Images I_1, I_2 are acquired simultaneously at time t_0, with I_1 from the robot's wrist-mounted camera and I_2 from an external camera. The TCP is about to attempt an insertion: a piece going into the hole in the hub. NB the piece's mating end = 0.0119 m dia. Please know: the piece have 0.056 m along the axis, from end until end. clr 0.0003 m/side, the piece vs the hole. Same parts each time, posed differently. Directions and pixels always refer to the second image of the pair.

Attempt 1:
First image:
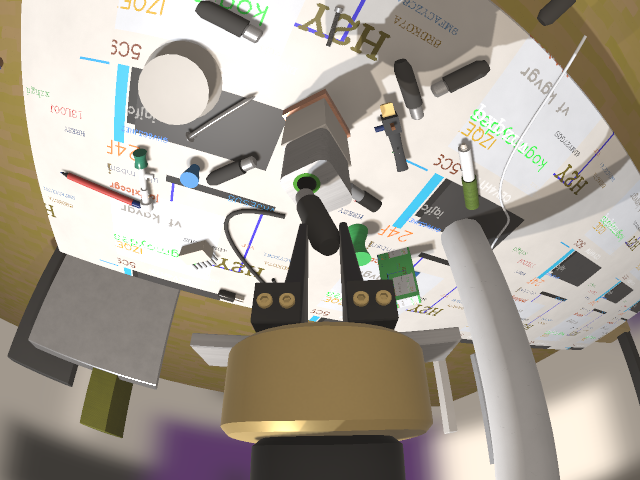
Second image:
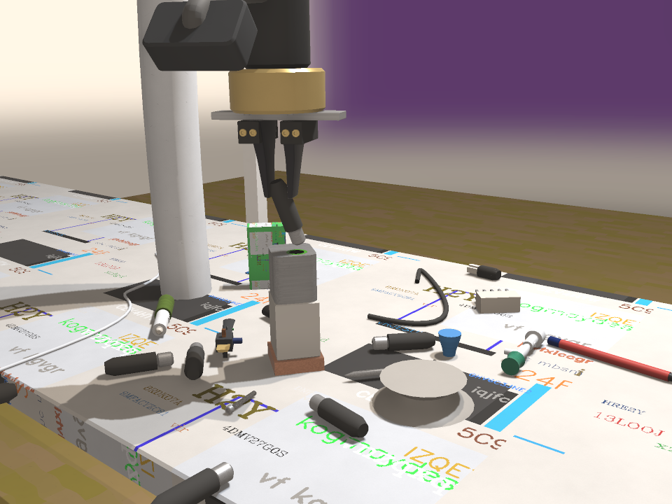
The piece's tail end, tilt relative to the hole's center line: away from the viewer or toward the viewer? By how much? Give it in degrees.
toward, 8°

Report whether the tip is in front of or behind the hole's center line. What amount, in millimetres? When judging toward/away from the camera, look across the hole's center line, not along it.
behind, 3.0 mm

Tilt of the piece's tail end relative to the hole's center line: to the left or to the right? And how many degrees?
left, 18°
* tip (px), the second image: (299,242)
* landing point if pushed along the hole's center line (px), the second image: (299,250)

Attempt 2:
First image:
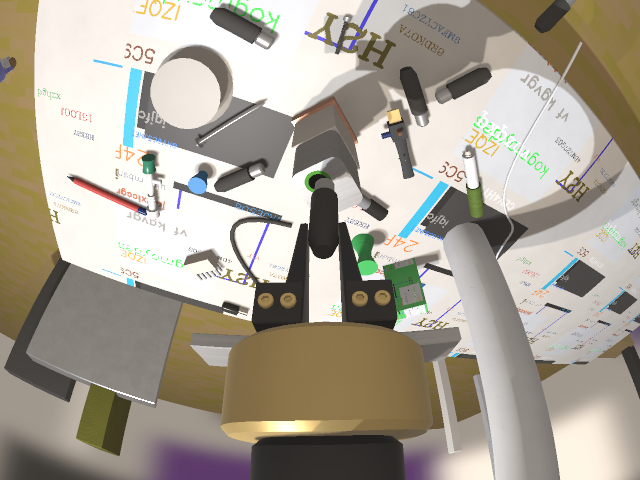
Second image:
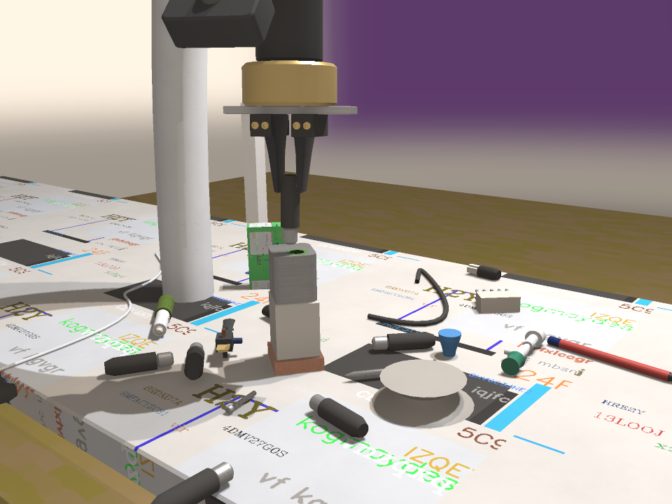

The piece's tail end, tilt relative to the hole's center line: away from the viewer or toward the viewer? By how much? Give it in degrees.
0°

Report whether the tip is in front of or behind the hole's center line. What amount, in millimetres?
in front, 2.2 mm

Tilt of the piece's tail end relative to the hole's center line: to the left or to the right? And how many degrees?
right, 2°
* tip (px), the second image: (290,243)
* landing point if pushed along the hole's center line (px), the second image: (290,252)

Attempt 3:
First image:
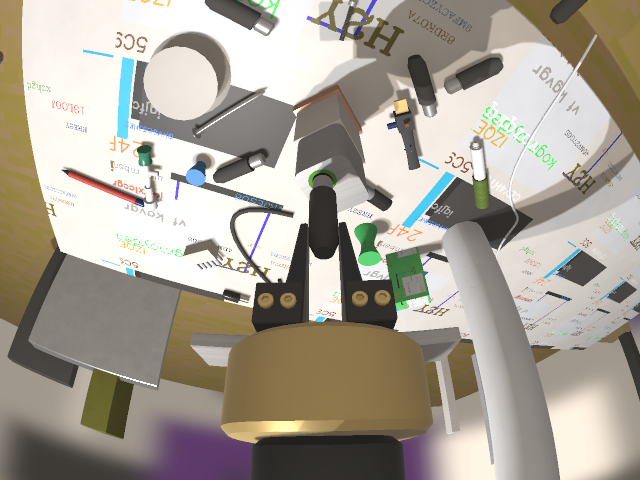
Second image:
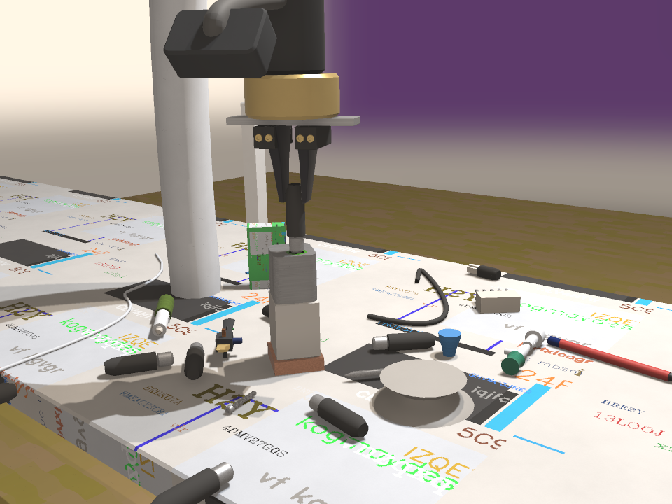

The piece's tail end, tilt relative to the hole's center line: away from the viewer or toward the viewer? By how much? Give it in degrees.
0°

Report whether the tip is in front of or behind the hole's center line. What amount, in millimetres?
0.0 mm

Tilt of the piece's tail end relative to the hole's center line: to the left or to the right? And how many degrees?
0°
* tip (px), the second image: (296,251)
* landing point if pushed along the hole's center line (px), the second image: (296,251)

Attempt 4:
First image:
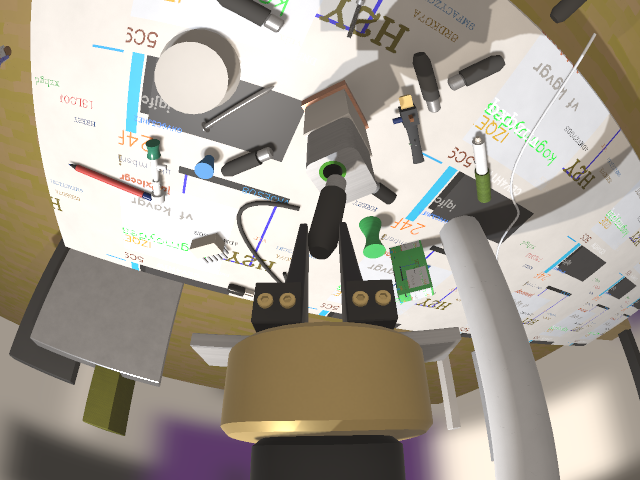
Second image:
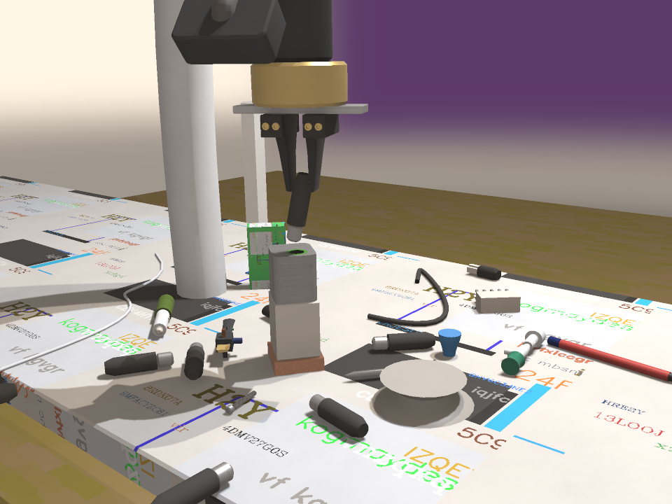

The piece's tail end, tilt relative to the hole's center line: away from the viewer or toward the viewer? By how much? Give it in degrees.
toward, 3°

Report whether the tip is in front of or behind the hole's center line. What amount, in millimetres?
in front, 0.2 mm

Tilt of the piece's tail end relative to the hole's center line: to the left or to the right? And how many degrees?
right, 11°
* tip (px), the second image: (293,240)
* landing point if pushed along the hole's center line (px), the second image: (293,252)

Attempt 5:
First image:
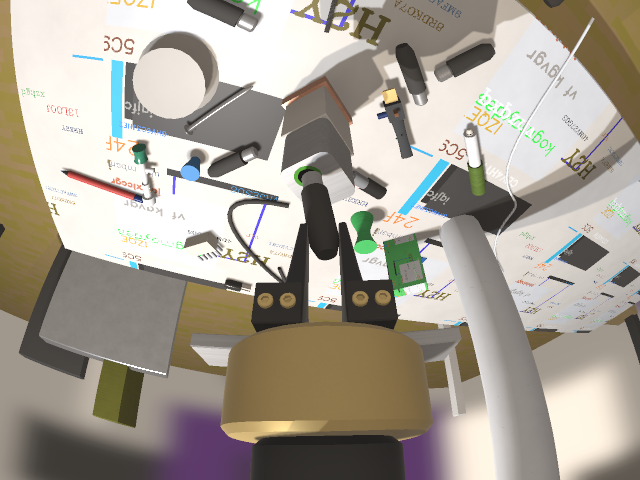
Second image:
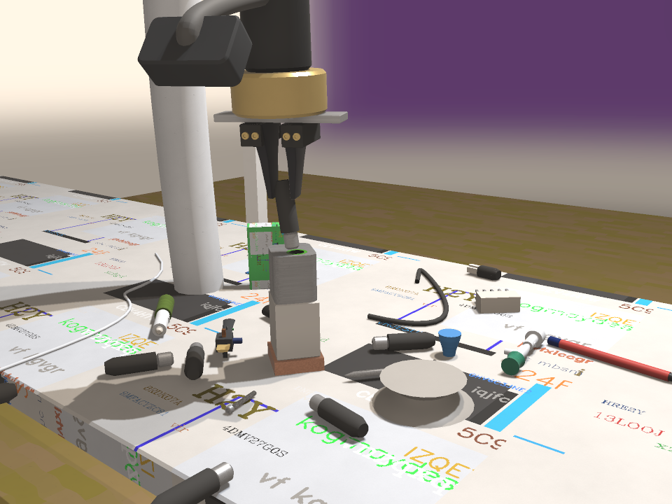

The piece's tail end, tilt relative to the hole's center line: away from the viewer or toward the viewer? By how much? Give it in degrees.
away, 6°

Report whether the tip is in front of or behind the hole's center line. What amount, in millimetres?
in front, 2.5 mm

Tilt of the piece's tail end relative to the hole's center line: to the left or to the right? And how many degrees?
left, 7°
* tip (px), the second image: (292,248)
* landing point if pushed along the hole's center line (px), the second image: (292,252)
